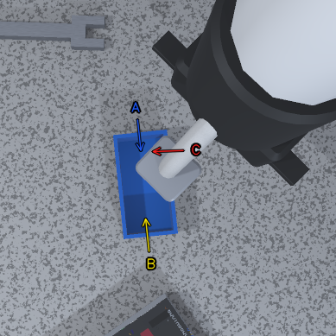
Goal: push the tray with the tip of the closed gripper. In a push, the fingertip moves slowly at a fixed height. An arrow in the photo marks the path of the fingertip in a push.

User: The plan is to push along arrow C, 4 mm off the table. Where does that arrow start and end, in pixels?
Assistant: From (183, 150) to (153, 151)

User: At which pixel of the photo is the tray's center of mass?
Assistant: (144, 185)

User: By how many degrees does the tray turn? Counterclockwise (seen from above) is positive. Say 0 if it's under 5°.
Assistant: 18
